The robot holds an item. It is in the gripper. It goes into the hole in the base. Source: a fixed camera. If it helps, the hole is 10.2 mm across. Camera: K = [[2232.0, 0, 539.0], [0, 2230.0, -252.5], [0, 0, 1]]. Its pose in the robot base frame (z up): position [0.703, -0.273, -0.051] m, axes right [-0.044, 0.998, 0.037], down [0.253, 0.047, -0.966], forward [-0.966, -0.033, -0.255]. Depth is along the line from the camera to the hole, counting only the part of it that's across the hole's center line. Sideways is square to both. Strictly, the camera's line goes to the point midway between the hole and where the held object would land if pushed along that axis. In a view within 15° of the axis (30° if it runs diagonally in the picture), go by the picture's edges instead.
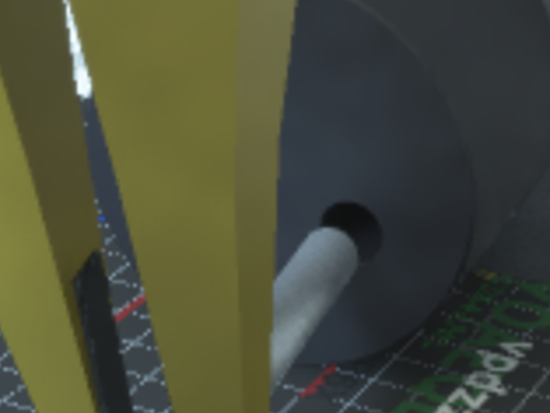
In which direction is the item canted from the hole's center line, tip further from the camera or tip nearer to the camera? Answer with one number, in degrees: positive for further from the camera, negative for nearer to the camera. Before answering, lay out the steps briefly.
If it were straight, the item would be seen about 36° from end-on
It's seen about 33° from end-on
Its tail end leans 36 - 33 = 3° nearer to the camera, so its tip points further from the camera
Answer: +3

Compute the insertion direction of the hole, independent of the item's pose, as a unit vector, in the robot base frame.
[-0.96, 0.28, 0.00]

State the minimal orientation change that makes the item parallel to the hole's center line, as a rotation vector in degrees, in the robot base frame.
[0, 0, -5]
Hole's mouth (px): (351, 233)
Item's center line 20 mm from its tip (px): (286, 317)
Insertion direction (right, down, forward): [0.32, -0.23, 0.92]
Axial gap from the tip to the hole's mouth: 7.6 mm
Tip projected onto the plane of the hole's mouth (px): (350, 233)
